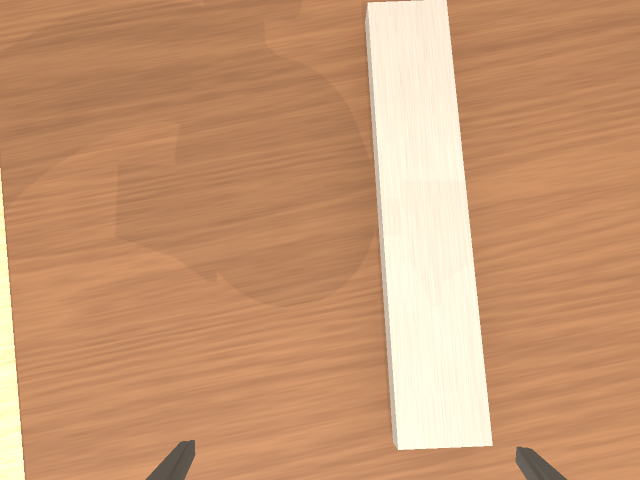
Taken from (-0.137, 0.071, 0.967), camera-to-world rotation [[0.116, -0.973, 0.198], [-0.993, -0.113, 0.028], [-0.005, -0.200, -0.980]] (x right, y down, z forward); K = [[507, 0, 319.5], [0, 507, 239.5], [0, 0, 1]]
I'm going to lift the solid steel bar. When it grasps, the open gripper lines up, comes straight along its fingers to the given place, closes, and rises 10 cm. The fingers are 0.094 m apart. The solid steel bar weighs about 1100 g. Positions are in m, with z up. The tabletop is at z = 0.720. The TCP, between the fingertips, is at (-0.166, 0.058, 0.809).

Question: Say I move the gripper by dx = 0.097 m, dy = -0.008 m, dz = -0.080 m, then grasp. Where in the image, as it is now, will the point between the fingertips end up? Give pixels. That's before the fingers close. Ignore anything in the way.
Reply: (381, 208)

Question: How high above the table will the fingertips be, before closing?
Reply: 0.009 m

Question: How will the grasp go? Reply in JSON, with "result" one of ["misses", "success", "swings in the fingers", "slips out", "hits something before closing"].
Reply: {"result": "success"}
